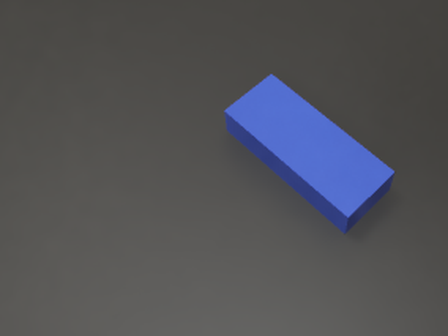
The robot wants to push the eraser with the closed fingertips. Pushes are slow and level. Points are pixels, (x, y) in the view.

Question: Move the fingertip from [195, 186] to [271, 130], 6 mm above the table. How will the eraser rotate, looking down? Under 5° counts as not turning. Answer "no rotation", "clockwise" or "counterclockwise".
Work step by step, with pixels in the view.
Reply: In the view, it goes mostly right.
The center of mass is at [306, 150].
The push's line passes above the center of mass.
Pushing right, above the center of mass, turns it clockwise.
Answer: clockwise
